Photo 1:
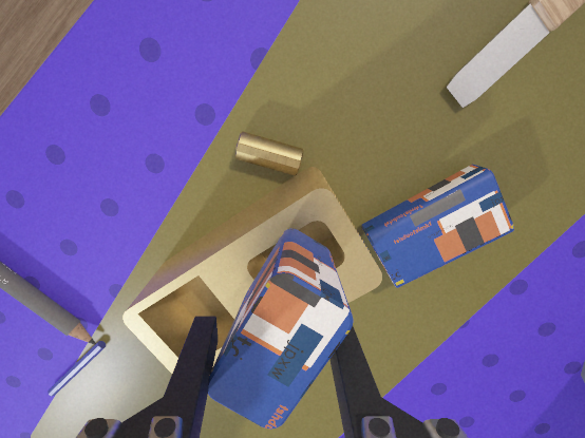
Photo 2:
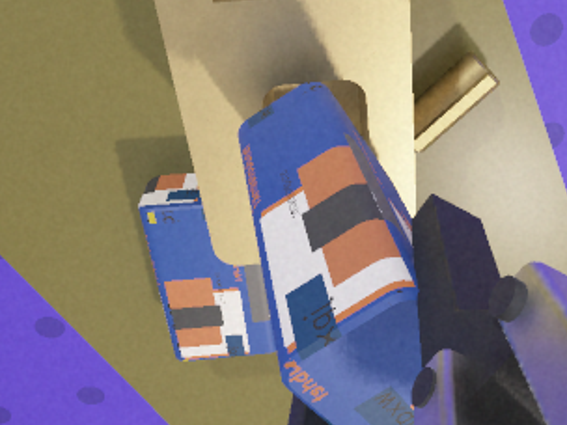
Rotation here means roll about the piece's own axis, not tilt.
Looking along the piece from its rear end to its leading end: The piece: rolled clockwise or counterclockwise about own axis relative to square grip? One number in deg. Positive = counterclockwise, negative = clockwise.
-30
